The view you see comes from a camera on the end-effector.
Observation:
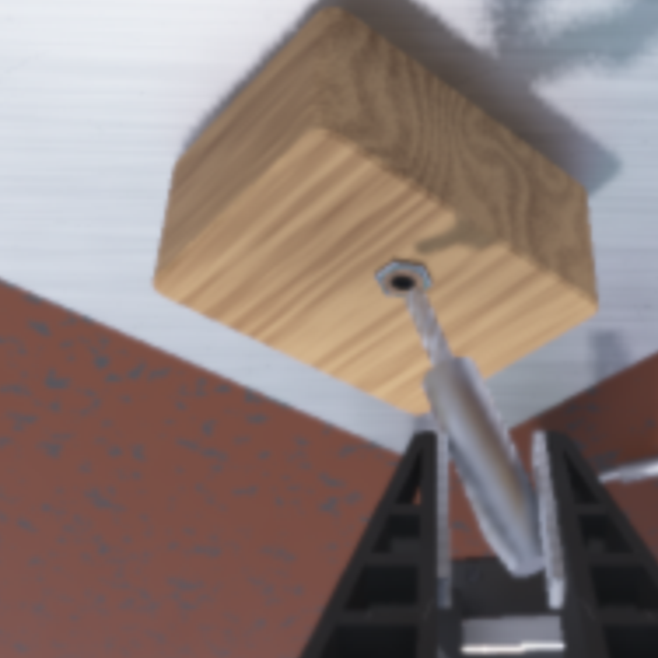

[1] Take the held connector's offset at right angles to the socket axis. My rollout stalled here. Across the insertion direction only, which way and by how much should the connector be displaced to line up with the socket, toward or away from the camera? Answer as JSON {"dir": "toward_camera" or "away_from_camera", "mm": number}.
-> {"dir": "away_from_camera", "mm": 5}
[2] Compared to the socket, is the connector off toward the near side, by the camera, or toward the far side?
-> Toward the near side, 5 mm.
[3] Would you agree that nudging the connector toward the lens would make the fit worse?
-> Yes
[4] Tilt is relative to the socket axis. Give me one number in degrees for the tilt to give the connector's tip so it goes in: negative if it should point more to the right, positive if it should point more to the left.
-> -20°
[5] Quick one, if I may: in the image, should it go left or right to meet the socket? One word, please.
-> left
